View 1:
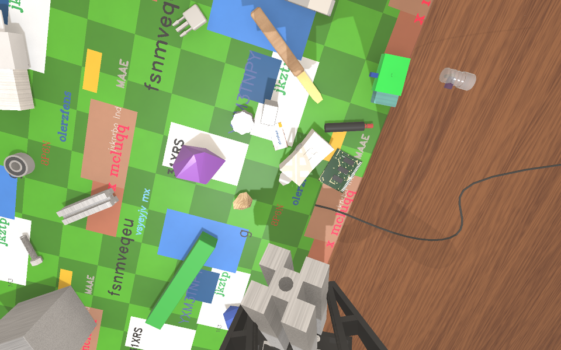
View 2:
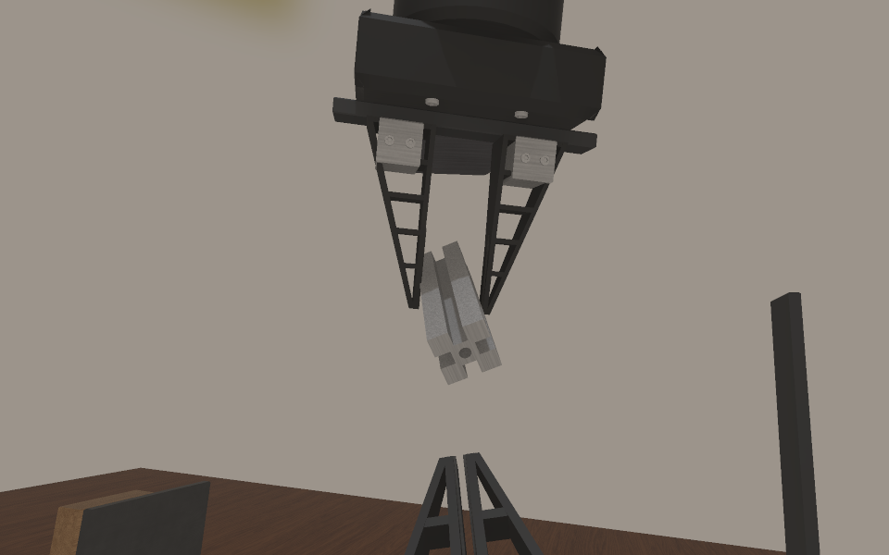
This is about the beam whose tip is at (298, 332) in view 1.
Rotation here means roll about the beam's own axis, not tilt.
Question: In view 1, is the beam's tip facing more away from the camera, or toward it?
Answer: away
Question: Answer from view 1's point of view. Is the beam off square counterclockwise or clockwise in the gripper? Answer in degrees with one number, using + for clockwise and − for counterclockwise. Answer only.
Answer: 29.2
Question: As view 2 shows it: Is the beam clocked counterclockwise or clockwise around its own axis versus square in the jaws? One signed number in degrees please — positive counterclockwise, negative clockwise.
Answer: 29.2
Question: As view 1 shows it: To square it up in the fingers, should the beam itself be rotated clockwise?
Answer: no
